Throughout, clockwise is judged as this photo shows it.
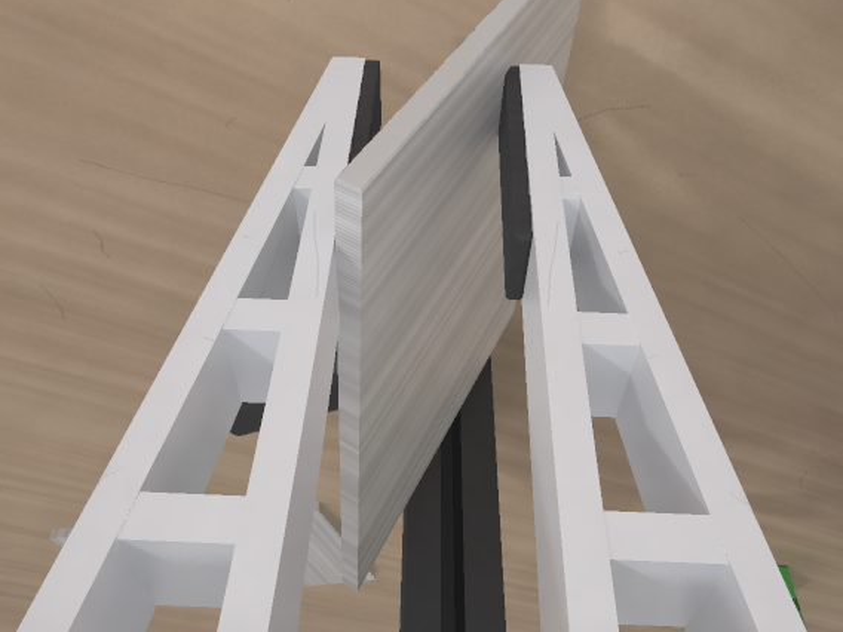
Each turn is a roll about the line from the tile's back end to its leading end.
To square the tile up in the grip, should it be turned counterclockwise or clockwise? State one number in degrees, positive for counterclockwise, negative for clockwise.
+27
